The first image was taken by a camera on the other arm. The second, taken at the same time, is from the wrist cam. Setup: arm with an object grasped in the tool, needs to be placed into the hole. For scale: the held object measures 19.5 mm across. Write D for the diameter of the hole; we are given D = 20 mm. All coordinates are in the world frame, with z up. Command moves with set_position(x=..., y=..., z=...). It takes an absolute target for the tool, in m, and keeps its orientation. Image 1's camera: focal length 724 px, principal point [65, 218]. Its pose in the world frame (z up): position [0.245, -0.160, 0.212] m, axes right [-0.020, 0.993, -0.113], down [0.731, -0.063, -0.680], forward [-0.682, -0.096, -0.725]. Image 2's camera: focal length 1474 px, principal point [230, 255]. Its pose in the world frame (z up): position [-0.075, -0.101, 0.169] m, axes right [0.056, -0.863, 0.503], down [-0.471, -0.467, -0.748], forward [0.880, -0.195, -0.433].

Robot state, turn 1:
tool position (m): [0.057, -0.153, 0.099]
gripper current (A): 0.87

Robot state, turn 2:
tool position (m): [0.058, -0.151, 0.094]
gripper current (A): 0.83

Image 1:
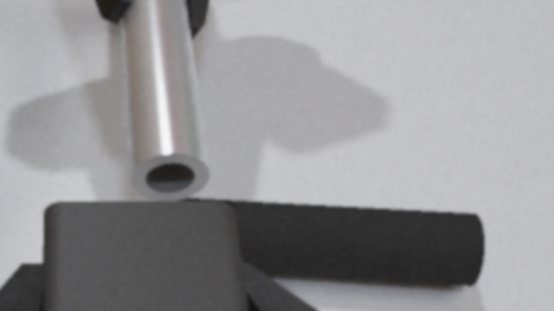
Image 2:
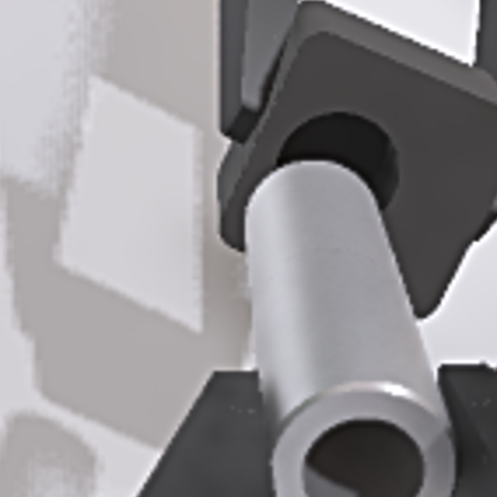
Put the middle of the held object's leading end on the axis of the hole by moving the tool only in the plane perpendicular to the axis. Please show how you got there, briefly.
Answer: Now at [0.058, -0.151, 0.094]
Move by [0.000, -0.005, 0.003]
x: 0.058 + 0.000 = 0.058
y: -0.151 - 0.005 = -0.156
z: 0.094 + 0.003 = 0.097
So: set_position(x=0.058, y=-0.156, z=0.097)

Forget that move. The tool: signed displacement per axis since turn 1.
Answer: [0.001, 0.002, -0.005]
